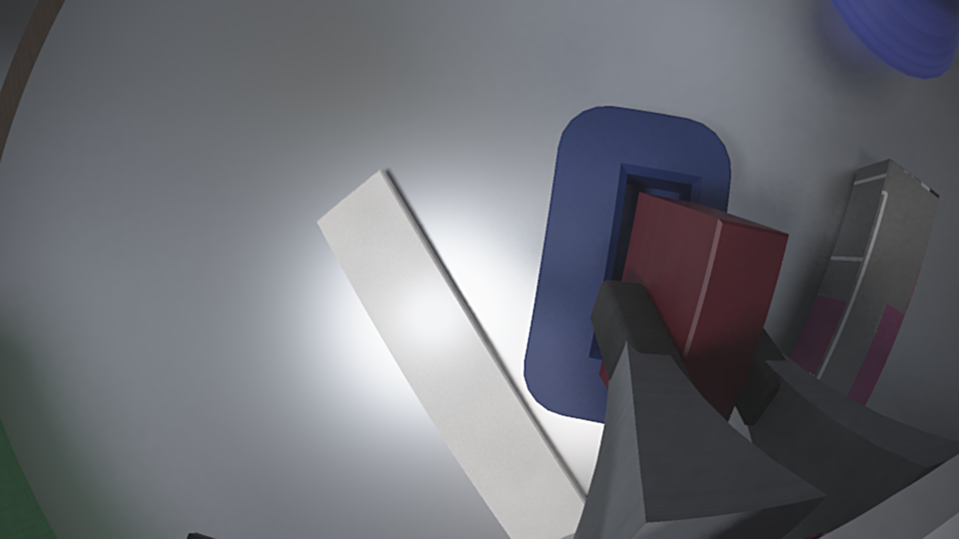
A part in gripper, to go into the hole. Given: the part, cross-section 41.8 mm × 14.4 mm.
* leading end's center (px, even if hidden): [648, 291]
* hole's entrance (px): [648, 268]
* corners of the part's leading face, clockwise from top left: [640, 194], [694, 205], [651, 374], [600, 371]
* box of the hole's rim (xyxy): [598, 172, 693, 362]
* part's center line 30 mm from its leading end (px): [715, 350]
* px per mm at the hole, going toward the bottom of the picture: 4.2
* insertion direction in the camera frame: [0.27, -0.05, 0.96]
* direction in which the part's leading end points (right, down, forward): [-0.02, -0.28, 0.96]
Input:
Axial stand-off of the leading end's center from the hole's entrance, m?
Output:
Can't tell exactly from nearly end-on: probably 0.0000 to 0.0120 m. A look from the side would help.
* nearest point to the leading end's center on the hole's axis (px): [652, 269]
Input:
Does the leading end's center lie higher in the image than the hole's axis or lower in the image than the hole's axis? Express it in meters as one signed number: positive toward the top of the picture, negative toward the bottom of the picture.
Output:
-0.0047
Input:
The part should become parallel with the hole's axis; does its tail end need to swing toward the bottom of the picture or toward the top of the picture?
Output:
up
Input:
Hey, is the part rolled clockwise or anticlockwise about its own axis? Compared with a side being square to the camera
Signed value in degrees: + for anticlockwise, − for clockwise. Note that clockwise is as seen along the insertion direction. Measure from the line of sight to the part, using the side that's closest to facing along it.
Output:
30
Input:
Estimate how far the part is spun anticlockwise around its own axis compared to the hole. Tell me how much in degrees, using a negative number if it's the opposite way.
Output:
0
